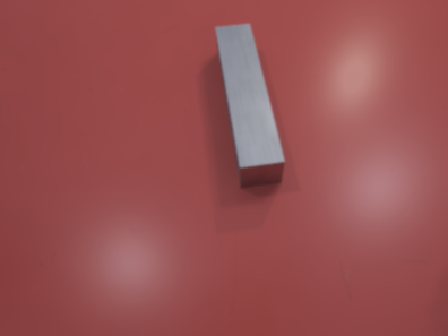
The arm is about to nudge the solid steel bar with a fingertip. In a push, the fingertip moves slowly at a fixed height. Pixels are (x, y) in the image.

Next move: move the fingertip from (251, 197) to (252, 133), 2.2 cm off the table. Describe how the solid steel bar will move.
It slides along with almost no turn.
